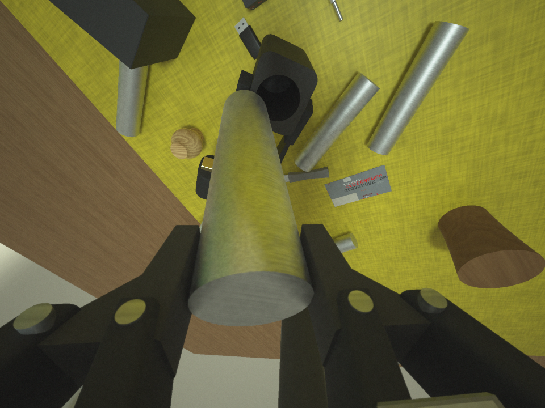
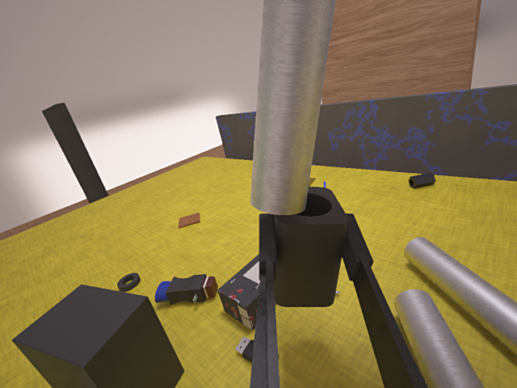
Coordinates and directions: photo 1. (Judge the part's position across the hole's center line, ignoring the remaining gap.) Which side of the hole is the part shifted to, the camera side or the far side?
The far side, 9 mm.
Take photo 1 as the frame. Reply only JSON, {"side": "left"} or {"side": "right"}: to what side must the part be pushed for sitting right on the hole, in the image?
{"side": "right"}
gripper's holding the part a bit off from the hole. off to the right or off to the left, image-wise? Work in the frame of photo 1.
to the left
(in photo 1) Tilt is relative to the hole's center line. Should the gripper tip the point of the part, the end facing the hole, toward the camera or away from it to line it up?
Toward the camera
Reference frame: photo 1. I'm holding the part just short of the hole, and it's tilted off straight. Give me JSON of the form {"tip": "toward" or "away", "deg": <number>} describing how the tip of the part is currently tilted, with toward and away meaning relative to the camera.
{"tip": "away", "deg": 4}
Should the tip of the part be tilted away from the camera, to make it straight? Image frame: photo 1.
No
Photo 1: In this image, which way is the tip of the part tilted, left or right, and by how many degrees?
Left, 5 degrees
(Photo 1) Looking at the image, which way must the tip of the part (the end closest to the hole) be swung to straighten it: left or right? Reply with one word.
right
